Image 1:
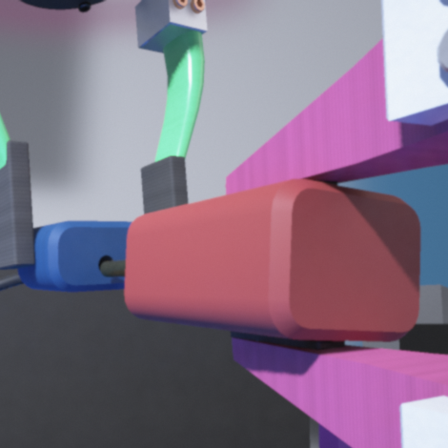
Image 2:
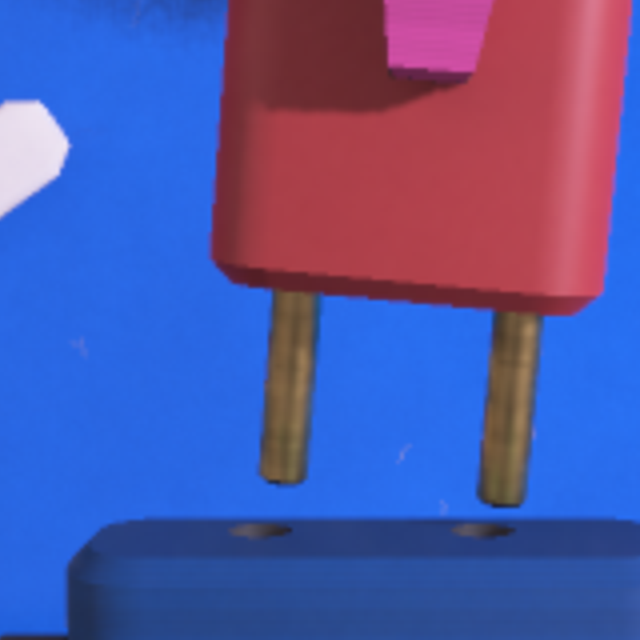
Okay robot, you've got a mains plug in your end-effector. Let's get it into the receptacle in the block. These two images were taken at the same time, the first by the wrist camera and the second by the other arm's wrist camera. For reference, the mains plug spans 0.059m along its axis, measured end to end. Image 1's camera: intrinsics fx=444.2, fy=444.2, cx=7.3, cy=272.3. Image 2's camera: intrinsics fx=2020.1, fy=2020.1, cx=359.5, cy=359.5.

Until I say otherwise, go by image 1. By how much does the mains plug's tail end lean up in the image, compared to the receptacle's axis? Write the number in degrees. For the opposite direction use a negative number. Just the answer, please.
+1
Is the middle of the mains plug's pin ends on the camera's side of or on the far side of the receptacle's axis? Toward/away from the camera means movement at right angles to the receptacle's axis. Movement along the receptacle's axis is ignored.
camera's side
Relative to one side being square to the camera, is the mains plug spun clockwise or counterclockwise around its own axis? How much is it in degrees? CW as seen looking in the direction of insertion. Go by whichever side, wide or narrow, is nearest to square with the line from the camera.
6° clockwise
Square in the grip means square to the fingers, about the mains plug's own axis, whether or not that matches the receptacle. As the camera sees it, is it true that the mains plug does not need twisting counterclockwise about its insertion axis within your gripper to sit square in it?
No
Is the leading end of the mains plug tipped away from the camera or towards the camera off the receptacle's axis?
away
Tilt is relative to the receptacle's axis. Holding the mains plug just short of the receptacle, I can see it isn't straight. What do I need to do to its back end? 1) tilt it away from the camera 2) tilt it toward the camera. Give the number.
1
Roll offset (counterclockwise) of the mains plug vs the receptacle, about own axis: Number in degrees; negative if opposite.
-6
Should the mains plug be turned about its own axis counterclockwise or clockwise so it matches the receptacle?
counterclockwise
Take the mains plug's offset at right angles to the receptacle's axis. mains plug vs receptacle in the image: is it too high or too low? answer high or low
low
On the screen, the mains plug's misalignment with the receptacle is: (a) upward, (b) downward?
(b) downward
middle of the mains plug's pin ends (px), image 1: [135, 271]
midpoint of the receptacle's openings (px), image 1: [133, 264]
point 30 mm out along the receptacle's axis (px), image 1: [220, 261]
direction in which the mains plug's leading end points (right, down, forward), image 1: [-0.32, 0.02, 0.95]
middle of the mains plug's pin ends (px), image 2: [391, 492]
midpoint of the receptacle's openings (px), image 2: [371, 530]
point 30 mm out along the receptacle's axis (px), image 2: [372, 178]
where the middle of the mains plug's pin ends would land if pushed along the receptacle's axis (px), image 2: [390, 525]
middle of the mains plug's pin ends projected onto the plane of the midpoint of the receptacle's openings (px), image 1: [129, 271]
